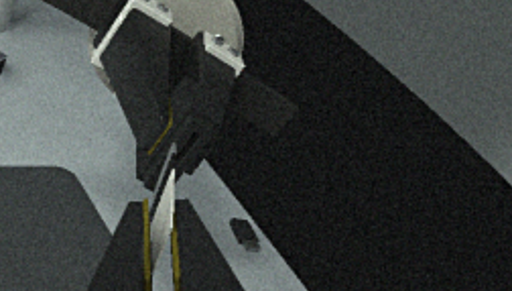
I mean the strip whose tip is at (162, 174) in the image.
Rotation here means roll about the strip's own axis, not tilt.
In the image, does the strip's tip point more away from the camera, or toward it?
away
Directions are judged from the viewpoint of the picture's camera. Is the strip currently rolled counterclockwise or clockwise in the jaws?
clockwise
